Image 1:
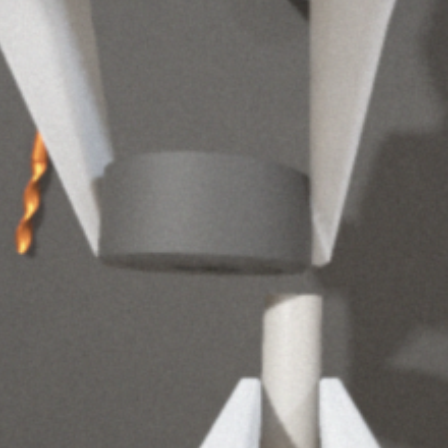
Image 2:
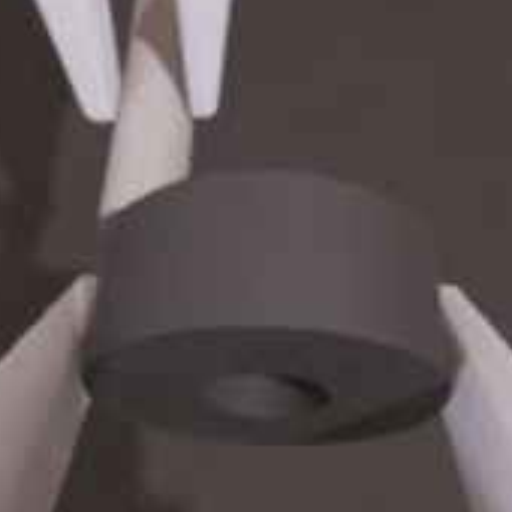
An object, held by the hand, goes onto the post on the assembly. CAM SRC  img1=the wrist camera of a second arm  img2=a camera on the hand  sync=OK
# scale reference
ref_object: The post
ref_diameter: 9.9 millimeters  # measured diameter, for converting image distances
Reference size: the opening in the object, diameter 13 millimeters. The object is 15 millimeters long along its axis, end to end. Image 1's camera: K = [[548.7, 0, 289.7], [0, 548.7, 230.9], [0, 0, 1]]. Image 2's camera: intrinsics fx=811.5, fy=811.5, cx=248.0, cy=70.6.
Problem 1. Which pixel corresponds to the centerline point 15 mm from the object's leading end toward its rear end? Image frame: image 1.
[210, 183]
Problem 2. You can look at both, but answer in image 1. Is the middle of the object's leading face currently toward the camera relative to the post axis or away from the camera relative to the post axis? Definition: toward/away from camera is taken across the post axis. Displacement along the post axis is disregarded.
Toward
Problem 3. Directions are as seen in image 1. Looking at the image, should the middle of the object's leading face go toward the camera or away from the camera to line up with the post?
Away
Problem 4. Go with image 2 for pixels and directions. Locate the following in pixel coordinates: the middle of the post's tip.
[140, 228]
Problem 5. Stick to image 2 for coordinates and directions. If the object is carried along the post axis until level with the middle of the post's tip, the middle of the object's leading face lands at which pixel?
[268, 218]
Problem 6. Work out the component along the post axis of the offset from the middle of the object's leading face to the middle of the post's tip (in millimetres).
4 mm
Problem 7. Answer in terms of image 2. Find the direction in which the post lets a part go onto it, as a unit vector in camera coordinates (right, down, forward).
[0.04, -0.78, 0.63]
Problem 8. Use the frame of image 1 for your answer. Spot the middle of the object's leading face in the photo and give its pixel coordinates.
[206, 268]
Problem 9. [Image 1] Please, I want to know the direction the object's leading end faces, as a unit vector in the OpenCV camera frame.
[-0.03, 0.99, -0.15]
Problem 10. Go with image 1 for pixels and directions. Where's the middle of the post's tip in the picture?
[293, 295]
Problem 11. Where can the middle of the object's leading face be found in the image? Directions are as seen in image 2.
[268, 251]
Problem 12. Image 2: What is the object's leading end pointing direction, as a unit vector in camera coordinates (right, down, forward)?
[0.04, -0.78, 0.63]
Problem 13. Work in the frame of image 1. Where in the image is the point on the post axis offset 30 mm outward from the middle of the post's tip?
[297, 129]
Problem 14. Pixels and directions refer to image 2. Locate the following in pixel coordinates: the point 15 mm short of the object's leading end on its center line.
[265, 392]
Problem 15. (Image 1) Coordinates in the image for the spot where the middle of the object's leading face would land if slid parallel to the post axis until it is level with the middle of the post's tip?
[204, 292]
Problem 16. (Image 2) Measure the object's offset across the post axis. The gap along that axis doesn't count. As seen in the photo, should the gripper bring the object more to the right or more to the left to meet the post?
It should bring it more to the left.
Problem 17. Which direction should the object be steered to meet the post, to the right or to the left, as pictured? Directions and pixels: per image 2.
It should be steered to the left.
